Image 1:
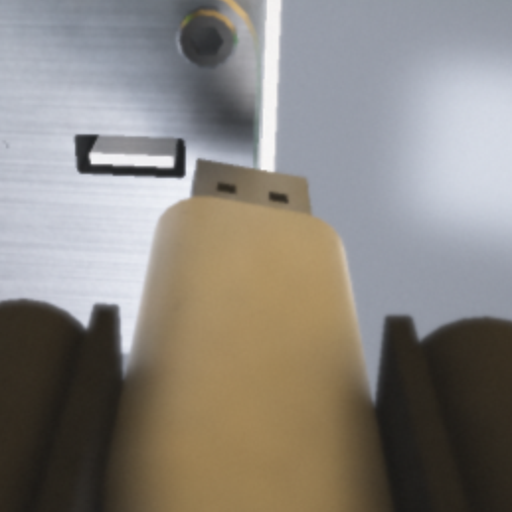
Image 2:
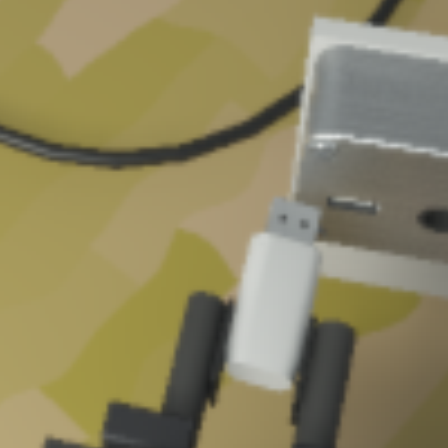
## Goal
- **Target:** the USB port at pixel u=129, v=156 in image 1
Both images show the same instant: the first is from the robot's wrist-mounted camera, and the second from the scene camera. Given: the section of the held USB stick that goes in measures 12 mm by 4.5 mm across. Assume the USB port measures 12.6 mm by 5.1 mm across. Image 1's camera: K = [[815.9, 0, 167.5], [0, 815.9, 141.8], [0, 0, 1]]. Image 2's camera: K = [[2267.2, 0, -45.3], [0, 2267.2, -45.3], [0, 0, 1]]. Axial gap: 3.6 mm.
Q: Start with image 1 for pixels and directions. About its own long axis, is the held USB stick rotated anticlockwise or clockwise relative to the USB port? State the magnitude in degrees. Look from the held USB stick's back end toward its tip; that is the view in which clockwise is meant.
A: Clockwise, 10°

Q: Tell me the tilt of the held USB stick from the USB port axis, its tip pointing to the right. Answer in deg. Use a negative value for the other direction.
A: -2

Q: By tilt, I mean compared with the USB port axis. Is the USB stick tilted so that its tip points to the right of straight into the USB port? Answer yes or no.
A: no

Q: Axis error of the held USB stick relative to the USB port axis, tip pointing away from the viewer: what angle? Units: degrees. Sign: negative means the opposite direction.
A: 1

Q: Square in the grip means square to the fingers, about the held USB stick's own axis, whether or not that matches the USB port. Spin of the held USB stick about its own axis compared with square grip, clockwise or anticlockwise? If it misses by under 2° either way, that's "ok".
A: Clockwise

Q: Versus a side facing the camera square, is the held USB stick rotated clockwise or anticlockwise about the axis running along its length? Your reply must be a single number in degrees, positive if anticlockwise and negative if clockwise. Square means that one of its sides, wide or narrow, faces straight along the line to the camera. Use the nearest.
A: -11
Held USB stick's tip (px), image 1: (248, 185)
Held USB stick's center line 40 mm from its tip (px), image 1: (247, 486)
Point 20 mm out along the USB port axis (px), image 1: (91, 257)
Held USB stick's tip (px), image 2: (296, 206)
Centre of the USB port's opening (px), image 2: (352, 205)
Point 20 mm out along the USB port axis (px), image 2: (342, 274)
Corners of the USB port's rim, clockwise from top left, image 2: (327, 195), (378, 204), (376, 215), (325, 206)
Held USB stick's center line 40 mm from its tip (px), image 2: (265, 347)
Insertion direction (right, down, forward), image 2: [0.23, -0.77, 0.59]
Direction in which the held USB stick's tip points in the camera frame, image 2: [0.27, -0.78, 0.57]
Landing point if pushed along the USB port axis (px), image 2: (298, 194)
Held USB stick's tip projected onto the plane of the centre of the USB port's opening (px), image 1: (249, 169)
